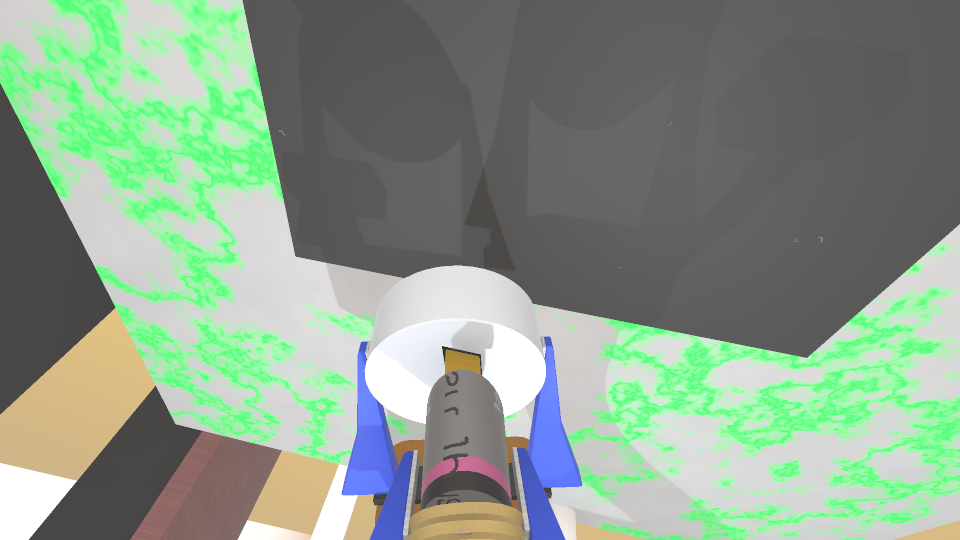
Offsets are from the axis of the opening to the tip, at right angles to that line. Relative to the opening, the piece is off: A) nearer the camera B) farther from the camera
A

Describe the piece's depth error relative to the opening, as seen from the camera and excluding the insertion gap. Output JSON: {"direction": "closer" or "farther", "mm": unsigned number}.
{"direction": "closer", "mm": 3}
